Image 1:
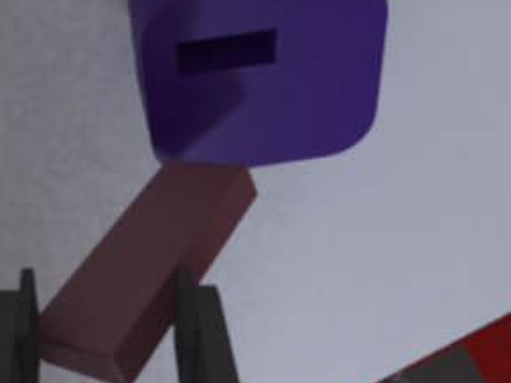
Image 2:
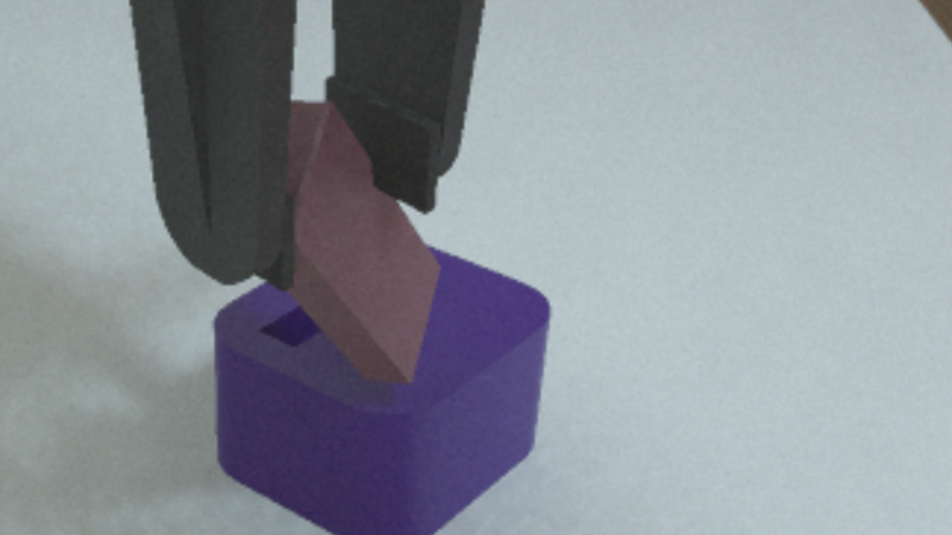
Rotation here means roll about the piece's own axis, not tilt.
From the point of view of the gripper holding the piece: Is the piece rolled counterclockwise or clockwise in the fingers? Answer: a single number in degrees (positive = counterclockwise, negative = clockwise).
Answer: +27

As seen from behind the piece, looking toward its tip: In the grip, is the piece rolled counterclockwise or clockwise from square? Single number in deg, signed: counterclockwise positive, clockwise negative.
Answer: +27
